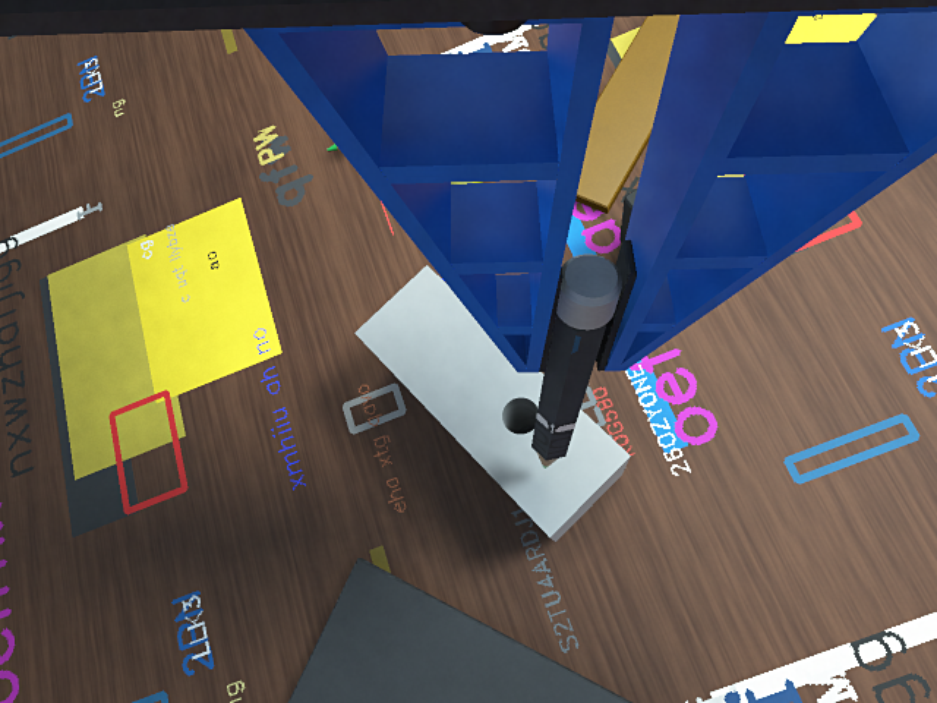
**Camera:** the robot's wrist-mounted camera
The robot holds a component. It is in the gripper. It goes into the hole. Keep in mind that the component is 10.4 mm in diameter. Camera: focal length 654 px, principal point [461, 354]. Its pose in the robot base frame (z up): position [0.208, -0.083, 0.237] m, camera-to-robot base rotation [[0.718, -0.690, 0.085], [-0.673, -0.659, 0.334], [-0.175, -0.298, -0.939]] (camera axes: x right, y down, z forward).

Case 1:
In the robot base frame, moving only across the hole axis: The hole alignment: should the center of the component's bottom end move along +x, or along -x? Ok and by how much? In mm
+x, 6.0 mm
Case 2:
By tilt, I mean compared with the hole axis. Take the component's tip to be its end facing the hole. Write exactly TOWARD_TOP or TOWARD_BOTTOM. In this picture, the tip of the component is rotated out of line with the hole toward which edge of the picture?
TOWARD_BOTTOM
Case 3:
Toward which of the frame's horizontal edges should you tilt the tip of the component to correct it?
Toward the top edge
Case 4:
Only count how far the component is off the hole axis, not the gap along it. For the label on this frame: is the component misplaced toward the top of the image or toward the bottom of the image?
Bottom
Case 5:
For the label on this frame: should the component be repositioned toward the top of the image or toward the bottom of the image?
Top
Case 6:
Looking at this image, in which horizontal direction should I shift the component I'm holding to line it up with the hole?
To the left.
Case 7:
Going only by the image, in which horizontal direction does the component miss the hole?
Rightward
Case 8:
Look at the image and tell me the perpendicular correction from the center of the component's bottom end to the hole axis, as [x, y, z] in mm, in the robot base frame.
[6.0, 16.6, 0.0]
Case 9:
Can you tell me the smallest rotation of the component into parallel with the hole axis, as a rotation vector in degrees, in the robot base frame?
[3, -14, 0]
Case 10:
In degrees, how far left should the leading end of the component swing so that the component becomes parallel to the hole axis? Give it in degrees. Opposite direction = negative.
-8
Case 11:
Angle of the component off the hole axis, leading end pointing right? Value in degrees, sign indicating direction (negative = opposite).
-8
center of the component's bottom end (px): [545, 466]
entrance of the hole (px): [520, 415]
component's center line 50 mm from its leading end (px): [564, 388]
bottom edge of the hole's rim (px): [521, 434]
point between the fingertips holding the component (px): [569, 356]
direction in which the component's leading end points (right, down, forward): [0.03, 0.49, 0.87]
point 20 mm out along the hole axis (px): [514, 400]
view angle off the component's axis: 20 degrees
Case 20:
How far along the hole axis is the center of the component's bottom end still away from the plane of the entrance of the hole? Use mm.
Unclear from nearly end-on: roughly 2 to 22 mm. A look from the side would help.
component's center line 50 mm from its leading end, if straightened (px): [532, 434]
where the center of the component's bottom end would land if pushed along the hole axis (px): [546, 469]
